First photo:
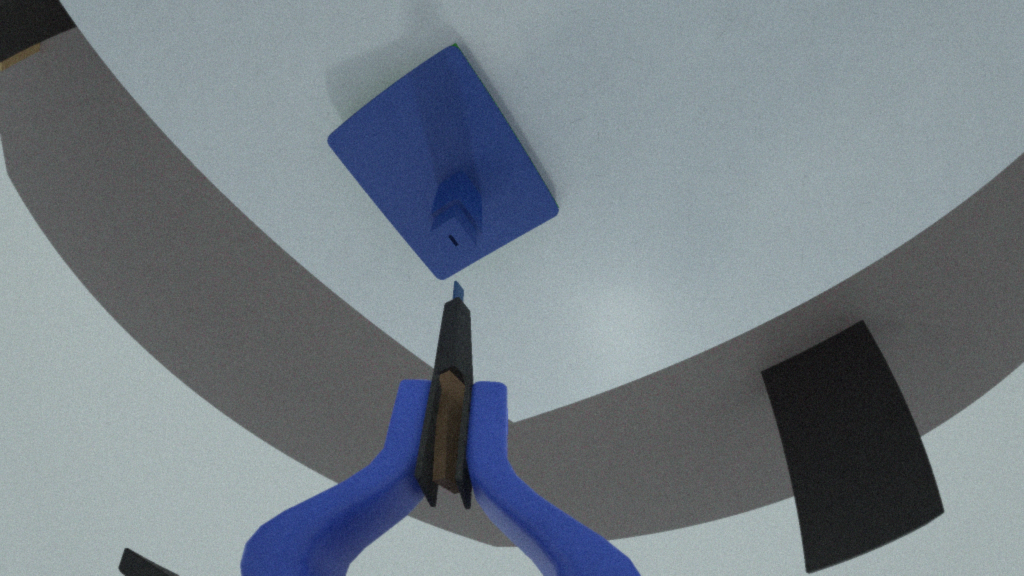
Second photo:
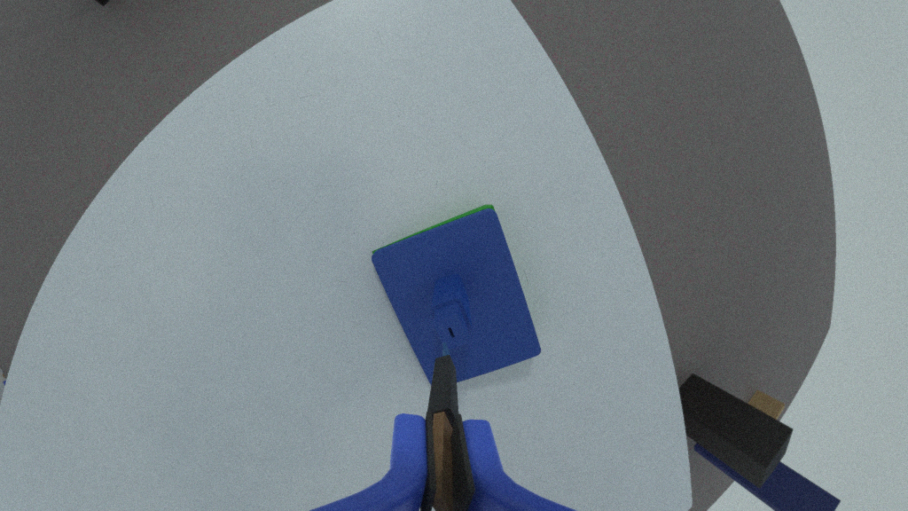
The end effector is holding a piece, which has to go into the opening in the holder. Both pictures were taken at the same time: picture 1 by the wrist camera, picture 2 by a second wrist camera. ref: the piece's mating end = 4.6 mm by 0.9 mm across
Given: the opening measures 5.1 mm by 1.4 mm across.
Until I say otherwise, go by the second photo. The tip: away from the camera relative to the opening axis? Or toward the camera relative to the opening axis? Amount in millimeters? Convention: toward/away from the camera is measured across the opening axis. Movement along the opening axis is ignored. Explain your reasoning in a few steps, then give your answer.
The second photo: tip at [446, 347], opening at [451, 332]
The first photo: tip at [459, 285], opening at [453, 240]
Let g be the gap along the axis, d the offset away from the second photo's camera, and s the offset to the right in the second photo
s ≈ -1.8 mm
In the second photo it looks 5.3 mm out along the axis: 0.46 g + 0.89 d + 0.01 s = 5.3
In the first photo it looks 13.9 mm out along the axis: 0.45 g - 0.84 d + 0.3 s = 13.9
Solving: g = 22.0 mm, d = -5.4 mm
Answer: toward, 5.4 mm
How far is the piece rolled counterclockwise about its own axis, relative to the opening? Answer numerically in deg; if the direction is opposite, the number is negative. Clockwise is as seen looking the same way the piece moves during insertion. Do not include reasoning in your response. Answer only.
-2
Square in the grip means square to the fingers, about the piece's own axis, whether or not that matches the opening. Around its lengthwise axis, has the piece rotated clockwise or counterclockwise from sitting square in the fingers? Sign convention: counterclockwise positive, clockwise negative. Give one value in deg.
28
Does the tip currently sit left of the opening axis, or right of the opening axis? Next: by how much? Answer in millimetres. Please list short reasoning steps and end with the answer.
Tip at [446, 347], opening at [451, 332]
Gap along the axis ≈ 22.1 mm
Pushed straight in, it lands at [447, 321]
Its miss has a component of 4.3 px left
Scale that way ≈ 2.35 px/mm
Offset = 4.3 / 2.35 = 1.8 mm
Answer: left, 1.8 mm
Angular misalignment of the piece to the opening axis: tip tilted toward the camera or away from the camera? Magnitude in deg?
0°
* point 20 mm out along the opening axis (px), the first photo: [449, 269]
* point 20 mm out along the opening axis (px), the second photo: [451, 356]
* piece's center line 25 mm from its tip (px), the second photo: [444, 388]
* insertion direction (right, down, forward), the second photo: [-0.01, -0.25, 0.97]
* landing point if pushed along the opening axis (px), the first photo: [461, 252]
